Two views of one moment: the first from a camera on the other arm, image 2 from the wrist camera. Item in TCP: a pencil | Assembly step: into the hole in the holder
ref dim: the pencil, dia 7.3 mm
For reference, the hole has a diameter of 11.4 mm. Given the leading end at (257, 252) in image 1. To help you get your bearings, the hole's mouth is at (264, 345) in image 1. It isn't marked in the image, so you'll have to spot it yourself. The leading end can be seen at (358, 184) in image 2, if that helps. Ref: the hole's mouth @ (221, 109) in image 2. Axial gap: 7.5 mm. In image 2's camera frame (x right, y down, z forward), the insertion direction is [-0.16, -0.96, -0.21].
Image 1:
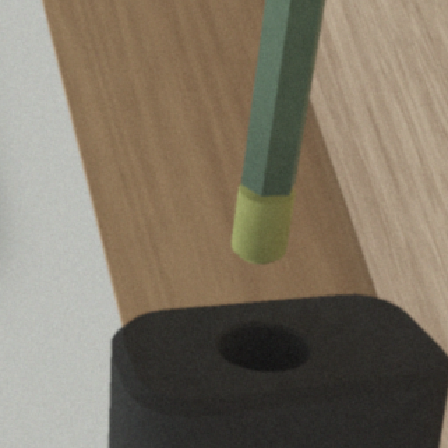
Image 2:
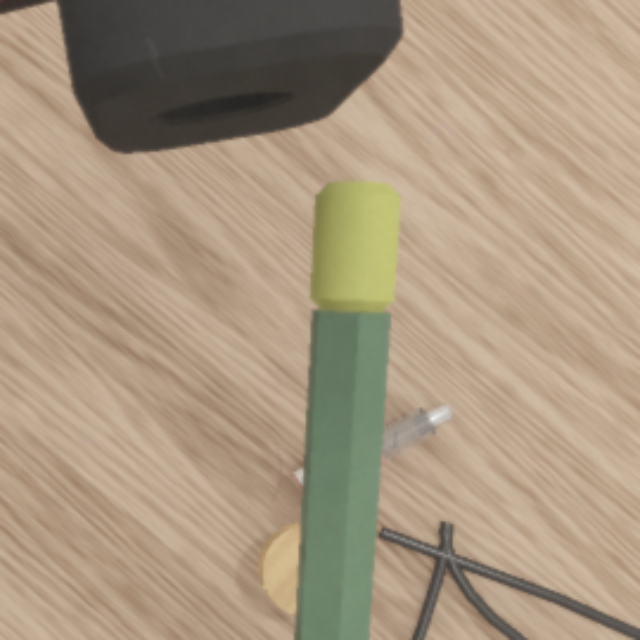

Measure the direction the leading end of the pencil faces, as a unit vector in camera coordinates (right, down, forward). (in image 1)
[-0.13, 0.88, 0.46]
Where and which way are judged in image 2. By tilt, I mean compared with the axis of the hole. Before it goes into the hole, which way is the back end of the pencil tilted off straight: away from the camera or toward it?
The back end is tilted 1.9° toward the camera.
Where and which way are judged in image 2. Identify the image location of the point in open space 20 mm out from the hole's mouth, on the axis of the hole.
(256, 351)
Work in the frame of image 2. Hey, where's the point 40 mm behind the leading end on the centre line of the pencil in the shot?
(331, 629)
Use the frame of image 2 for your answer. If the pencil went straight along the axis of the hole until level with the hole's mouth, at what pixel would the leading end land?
(347, 92)
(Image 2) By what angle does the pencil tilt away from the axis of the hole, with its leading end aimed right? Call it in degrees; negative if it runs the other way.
10.7
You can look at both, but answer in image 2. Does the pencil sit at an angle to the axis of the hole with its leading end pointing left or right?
right
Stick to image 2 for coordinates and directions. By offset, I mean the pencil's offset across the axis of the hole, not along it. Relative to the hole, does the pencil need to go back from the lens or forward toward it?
Forward toward the lens, 3.6 mm.
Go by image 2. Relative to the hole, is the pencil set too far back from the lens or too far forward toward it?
Too far back from the lens, 3.6 mm.
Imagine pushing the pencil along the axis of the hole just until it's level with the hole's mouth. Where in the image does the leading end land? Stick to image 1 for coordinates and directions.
(253, 304)
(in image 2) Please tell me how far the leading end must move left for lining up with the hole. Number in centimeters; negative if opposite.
1.05
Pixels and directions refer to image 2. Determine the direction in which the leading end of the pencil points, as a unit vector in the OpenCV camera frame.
[0.03, -0.98, -0.20]
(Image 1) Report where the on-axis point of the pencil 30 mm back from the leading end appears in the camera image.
(289, 41)
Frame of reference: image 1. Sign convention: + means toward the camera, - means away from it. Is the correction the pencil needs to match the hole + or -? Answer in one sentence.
The correction is +.
